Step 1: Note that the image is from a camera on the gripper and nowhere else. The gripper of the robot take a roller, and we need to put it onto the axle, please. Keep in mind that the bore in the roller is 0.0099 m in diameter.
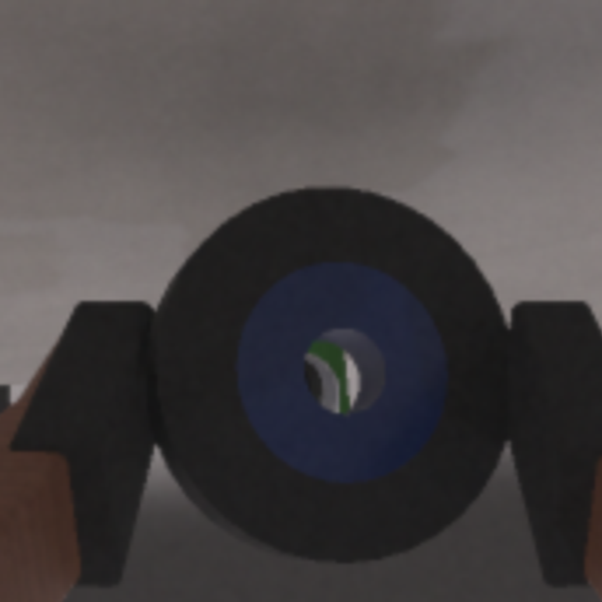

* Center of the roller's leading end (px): [320, 380]
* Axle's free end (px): [292, 385]
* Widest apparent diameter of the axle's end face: 38 px
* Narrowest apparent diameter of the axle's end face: 38 px
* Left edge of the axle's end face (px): [273, 385]
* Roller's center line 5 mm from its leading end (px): [333, 375]
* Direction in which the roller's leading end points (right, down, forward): [-0.32, 0.21, 0.92]
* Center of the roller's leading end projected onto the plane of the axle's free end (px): [321, 390]

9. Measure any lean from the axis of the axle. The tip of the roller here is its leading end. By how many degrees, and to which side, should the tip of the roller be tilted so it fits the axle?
18.7° to the right
